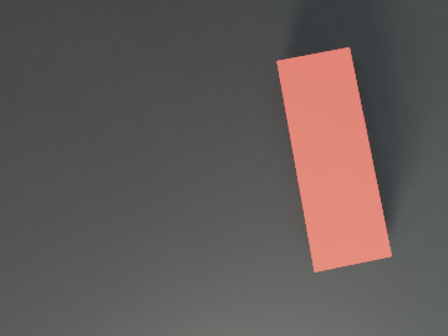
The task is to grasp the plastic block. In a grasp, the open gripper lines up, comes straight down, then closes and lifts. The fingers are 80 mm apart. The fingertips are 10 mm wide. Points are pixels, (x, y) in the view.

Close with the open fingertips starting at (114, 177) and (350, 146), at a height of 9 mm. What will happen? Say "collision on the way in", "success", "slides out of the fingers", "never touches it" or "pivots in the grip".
collision on the way in
